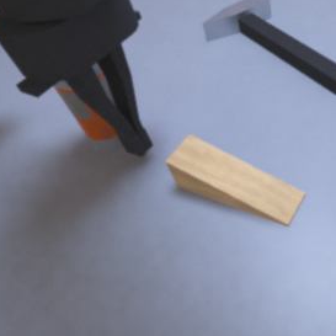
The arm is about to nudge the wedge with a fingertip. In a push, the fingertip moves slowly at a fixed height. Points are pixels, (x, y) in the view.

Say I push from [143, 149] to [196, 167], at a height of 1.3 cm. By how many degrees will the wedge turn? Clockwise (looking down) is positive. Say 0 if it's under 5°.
0
